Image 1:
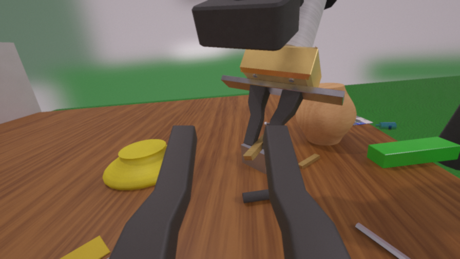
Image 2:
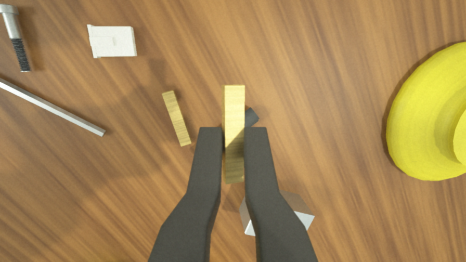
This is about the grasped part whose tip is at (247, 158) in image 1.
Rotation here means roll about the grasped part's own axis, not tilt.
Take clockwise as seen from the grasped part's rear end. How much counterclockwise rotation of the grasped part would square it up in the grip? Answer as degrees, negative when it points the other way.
19
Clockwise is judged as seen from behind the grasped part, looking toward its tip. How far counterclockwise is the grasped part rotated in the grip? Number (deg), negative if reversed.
-19
